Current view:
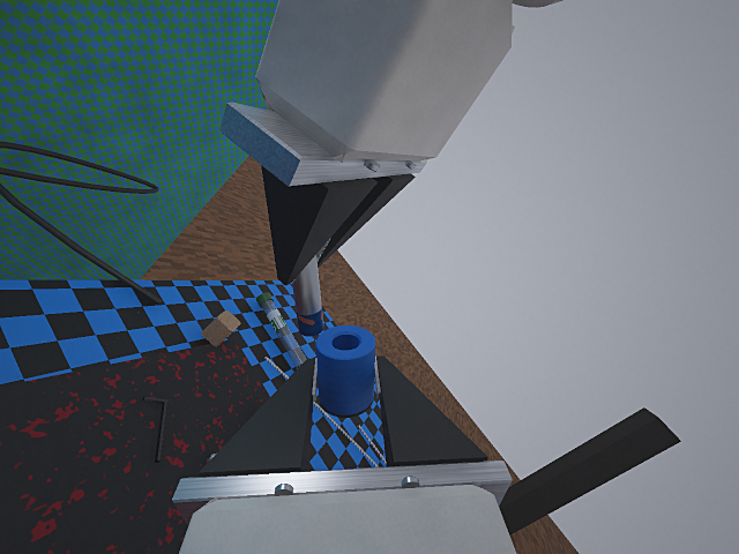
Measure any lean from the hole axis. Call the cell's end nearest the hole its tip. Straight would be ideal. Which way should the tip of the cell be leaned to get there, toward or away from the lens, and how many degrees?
Toward the lens, 4°
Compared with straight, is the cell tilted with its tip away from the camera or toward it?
It's tilted with its tip away from the camera.
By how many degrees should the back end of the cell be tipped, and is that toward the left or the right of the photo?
3°, toward the right.
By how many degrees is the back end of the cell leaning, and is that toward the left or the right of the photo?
3°, toward the left.
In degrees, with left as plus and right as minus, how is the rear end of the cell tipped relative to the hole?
+3°
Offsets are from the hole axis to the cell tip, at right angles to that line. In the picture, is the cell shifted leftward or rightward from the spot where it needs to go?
It's shifted leftward.
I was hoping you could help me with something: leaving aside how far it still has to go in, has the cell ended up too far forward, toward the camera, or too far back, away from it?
back
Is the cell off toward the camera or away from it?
away
